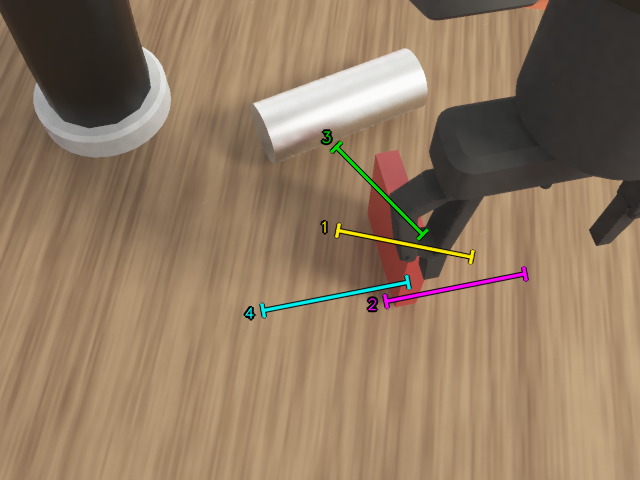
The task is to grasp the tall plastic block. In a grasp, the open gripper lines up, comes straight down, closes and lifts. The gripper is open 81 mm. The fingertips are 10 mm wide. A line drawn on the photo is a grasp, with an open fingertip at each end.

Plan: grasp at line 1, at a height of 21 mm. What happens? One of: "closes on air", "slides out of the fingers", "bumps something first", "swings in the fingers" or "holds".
holds
